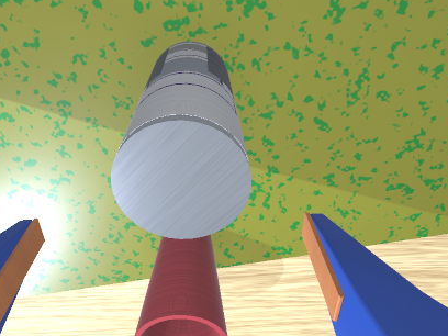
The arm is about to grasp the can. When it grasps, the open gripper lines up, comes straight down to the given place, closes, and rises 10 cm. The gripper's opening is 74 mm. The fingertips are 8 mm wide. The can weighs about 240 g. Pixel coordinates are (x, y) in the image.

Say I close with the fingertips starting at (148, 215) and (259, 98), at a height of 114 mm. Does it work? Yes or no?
Yes
